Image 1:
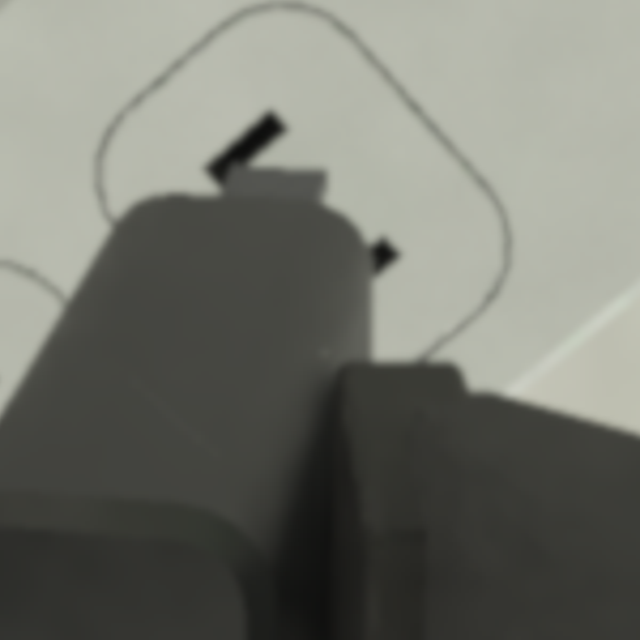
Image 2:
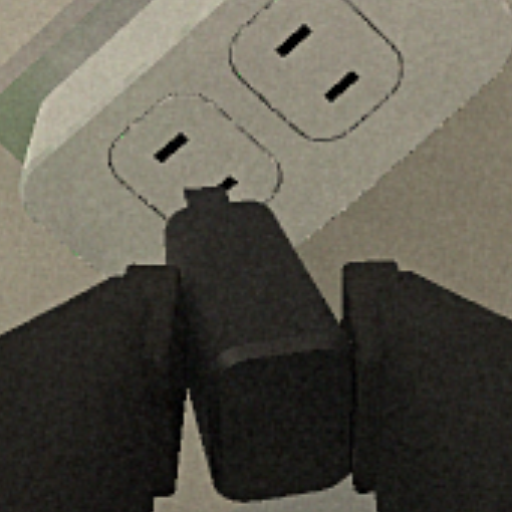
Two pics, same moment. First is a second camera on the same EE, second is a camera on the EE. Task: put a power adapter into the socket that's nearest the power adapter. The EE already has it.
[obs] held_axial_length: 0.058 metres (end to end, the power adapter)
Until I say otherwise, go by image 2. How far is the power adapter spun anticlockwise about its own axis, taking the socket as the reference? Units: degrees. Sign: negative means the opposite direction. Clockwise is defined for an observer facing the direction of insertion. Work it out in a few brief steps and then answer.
Across its tip, its midline runs from [185, 227] to [224, 224]
Matched to the socket, that would run from [191, 238] to [218, 212]
So it's rolled about 42° clockwise
Answer: -42

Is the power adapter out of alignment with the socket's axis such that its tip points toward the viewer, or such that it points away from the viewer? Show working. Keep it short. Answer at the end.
If it were straight, the power adapter would be seen about 33° from end-on
It's seen about 25° from end-on
Its rear end leans 33 - 25 = 8° toward the viewer, so its tip points away from the viewer
Answer: away
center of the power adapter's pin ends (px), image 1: [281, 265]
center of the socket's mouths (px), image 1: [301, 211]
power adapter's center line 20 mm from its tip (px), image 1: [232, 388]
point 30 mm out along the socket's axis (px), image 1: [285, 307]
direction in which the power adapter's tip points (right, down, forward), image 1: [0.20, -0.33, 0.92]
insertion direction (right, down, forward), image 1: [0.10, -0.18, 0.98]
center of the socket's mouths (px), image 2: [195, 169]
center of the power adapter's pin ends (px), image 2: [205, 225]
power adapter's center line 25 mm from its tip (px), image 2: [232, 295]
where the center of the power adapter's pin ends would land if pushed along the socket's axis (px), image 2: [199, 170]
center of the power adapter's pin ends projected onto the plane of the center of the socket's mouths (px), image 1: [292, 209]
